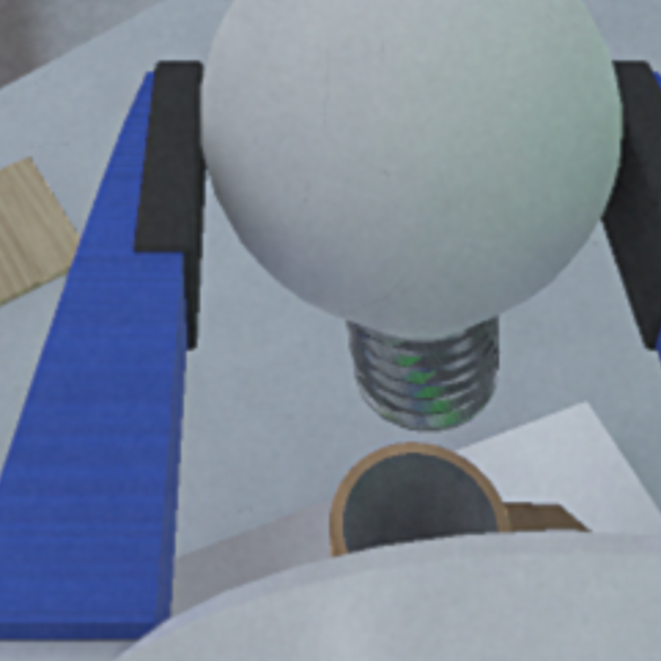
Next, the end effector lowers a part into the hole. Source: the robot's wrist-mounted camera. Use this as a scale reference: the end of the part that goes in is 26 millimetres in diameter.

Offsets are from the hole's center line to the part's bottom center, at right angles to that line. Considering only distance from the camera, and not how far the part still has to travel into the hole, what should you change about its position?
Move it closer to the camera
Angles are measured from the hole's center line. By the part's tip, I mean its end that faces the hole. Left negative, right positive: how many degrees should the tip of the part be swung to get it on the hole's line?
-4°
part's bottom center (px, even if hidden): [425, 367]
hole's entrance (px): [419, 526]
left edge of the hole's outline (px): [342, 517]
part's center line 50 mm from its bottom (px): [409, 163]
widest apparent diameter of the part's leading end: 136 px
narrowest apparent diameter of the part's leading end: 119 px
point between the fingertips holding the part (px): [397, 110]
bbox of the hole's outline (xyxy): [342, 452, 498, 609]
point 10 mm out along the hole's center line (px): [420, 495]
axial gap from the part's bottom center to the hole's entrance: 25.0 mm
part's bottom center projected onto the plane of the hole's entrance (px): [423, 449]
